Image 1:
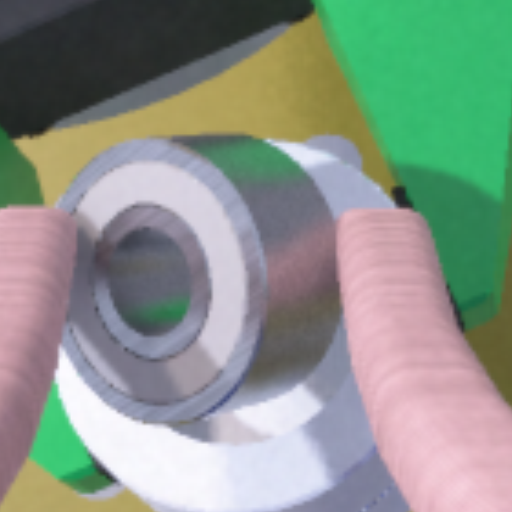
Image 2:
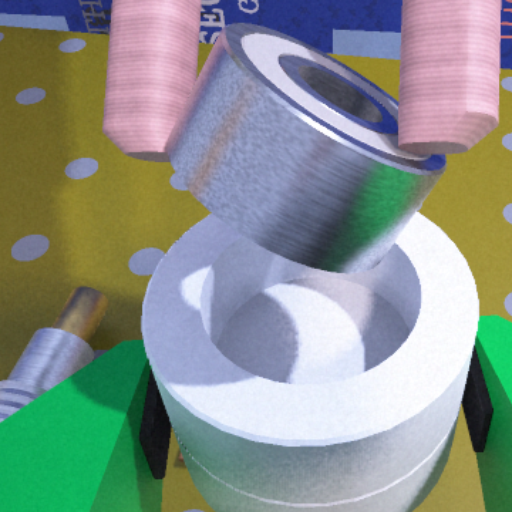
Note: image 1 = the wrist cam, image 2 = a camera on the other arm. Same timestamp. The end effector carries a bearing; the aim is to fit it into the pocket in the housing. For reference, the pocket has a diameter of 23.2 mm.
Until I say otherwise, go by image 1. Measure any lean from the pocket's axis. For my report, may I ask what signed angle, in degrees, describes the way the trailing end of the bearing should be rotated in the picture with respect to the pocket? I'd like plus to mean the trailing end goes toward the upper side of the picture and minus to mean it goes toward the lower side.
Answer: +22°
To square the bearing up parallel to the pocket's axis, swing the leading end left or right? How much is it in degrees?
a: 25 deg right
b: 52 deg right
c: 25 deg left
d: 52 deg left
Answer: c
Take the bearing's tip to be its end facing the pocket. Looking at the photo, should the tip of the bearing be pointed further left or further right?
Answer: It should be pointed further left.
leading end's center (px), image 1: (231, 267)
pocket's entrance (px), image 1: (237, 316)
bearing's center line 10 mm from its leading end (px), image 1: (155, 280)
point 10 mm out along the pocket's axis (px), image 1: (212, 279)
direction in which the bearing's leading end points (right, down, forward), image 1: [0.60, 0.02, 0.80]
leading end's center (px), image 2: (282, 191)
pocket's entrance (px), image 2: (311, 290)
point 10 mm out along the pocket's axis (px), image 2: (307, 221)
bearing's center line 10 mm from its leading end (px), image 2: (336, 101)
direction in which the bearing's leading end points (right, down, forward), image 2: [-0.51, 0.76, 0.39]
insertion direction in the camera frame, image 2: [-0.01, 0.72, 0.69]
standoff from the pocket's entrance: 13.0 mm
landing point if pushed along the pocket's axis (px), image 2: (290, 284)
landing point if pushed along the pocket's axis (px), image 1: (263, 316)
